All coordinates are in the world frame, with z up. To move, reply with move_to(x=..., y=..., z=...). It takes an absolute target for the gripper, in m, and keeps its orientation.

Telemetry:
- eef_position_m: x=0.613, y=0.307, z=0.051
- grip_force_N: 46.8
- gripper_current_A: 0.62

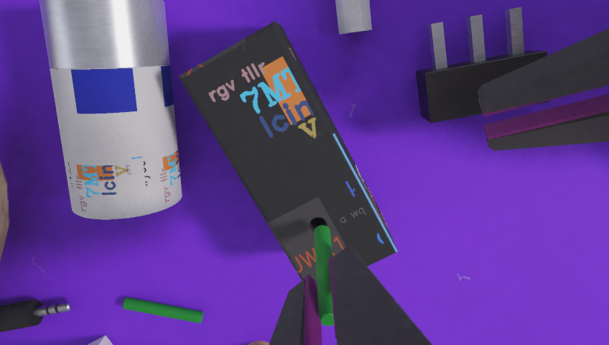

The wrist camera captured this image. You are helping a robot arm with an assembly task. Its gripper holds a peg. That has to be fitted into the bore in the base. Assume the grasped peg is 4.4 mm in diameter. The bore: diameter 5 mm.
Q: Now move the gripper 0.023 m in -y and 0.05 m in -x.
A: move_to(x=0.563, y=0.284, z=0.051)
